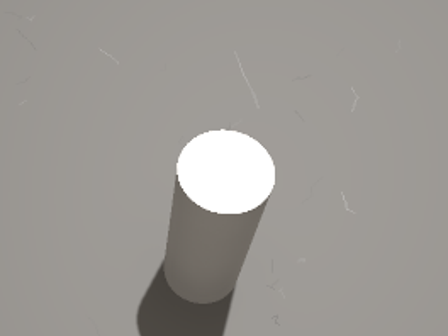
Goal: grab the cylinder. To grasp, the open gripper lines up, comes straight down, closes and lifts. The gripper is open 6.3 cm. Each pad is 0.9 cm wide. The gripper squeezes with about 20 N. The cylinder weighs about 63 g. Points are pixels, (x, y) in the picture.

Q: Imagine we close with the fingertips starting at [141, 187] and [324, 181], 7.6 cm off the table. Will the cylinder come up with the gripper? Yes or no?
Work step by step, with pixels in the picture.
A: Way in: clear.
The fingers overlap it by 0.8 cm from their tips.
Width at the pads: 3.2 cm
Once gripped, the pads press on it head-on.
Weight: about 63 g
Center of mass: [211, 226], 0.1 cm horizontally from the middle of where it's gripped
The pads can hold that.
Answer: Yes
